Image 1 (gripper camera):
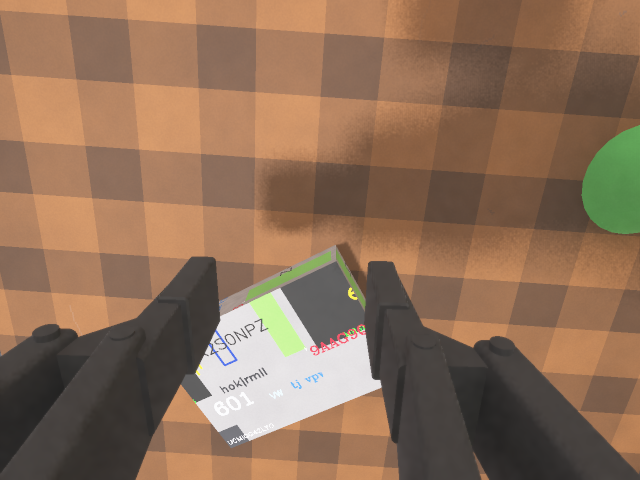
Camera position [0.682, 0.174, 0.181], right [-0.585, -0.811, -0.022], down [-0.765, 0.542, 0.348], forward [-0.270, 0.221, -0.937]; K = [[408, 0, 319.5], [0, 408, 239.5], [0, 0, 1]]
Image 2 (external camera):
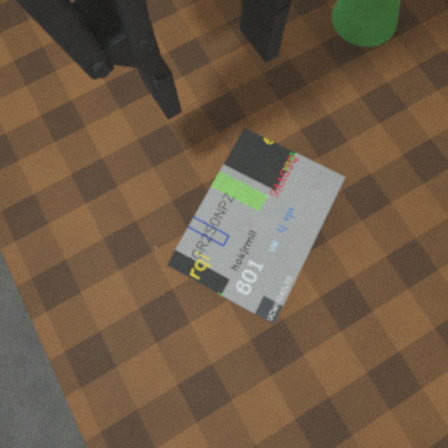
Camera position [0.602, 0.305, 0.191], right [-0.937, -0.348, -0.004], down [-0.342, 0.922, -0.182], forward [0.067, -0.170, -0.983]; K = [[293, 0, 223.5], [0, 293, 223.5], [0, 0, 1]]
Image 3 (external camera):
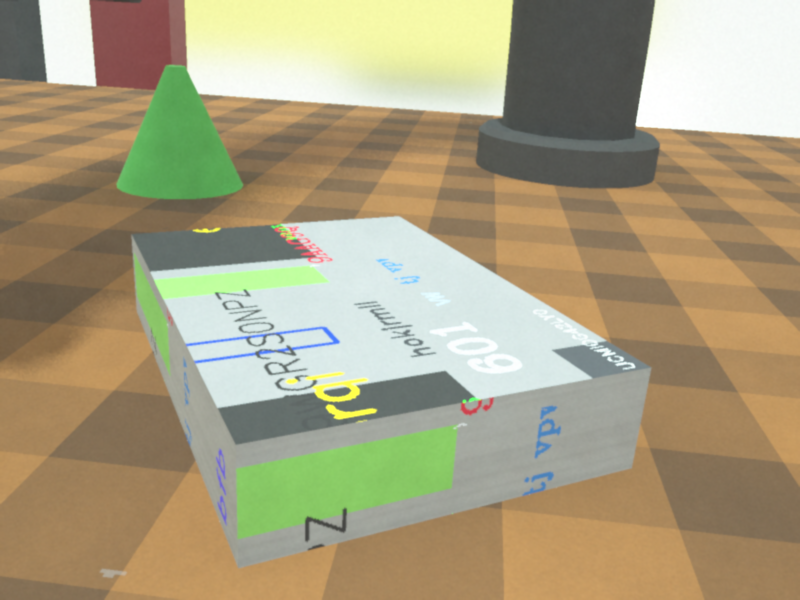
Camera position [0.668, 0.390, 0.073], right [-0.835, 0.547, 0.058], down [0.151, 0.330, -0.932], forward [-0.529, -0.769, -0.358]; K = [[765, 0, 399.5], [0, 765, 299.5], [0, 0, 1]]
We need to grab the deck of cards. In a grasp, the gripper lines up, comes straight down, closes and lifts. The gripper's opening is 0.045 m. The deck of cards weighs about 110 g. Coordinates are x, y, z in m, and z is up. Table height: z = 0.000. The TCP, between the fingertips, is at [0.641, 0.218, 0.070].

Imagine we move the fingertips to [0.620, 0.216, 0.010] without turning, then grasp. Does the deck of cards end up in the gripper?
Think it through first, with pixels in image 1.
Open fingertips: [284, 261] and [383, 264]
Their height above the table: 0.010 m
Way in: a finger hits the deck of cards at [281, 291].
Answer: No

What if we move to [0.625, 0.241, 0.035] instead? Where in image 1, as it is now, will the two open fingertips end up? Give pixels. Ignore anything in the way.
[222, 310] and [332, 313]

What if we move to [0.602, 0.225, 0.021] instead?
[290, 311] and [390, 314]

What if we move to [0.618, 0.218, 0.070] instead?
[266, 344] and [406, 348]

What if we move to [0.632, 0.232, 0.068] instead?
[204, 329] and [343, 333]
